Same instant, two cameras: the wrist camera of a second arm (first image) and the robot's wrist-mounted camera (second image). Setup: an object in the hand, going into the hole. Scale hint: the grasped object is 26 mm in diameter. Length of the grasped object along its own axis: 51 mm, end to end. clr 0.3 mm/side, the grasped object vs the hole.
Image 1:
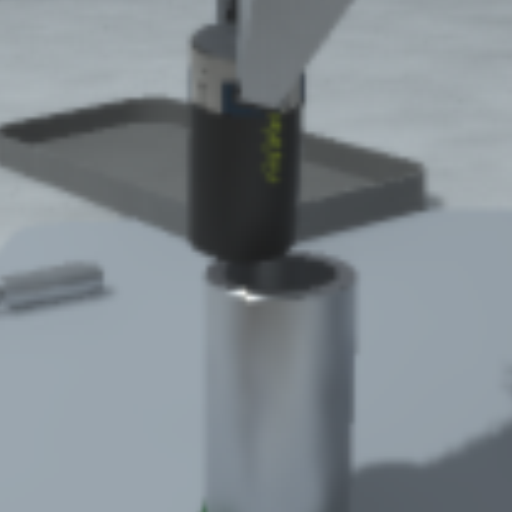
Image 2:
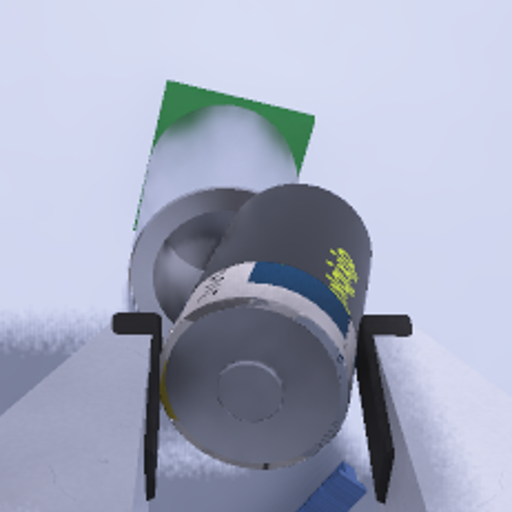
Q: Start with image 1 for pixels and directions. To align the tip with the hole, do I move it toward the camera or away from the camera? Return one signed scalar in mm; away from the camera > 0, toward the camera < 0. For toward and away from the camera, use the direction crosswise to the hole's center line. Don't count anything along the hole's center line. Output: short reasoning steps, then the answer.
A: Image 1: tip at (242, 237), hole at (280, 272)
Image 2: tip at (297, 253), hole at (224, 278)
Let g be the gap along the axis, d the offset away from image 1's camera, and s the offset to the right in image 1
s ≈ -9.1 mm
In image 1 it looks 8.1 mm out along the axis: 0.95 g + 0.31 d = 8.1
In image 2 it looks 13.0 mm across the axis (right is positive): 0.98 d - 0.22 s = 13.0
Solving: g = 4.9 mm, d = 11.2 mm
Answer: -11.2

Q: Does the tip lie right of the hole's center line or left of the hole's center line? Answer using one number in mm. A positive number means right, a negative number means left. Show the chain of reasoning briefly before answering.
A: Tip at (242, 237), hole at (280, 272)
Gap along the axis ≈ 4.9 mm
Pushed straight in, it lands at (242, 257)
Its miss has a component of 39.1 px left
Scale that way ≈ 4.27 px/mm
Offset = 39.1 / 4.27 = 9.2 mm
Answer: -9.2

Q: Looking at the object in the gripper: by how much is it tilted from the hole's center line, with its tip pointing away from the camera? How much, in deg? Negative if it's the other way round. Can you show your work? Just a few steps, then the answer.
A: If it were straight, the object would be seen about 73° from end-on
It's seen about 62° from end-on
Its rear end leans 73 - 62 = 11° toward the camera, so its tip points away from the camera
Answer: 11
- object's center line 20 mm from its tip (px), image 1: (244, 161)
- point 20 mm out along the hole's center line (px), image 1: (282, 188)
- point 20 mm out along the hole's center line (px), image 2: (226, 326)
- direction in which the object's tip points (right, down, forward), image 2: [0.23, -0.43, 0.87]
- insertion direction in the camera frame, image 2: [0.03, -0.45, 0.89]
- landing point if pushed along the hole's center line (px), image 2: (295, 243)

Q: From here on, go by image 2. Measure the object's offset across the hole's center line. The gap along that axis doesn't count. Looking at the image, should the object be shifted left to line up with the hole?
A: Yes

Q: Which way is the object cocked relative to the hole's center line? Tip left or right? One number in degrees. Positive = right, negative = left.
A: 11

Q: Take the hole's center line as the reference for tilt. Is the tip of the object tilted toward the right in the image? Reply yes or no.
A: yes
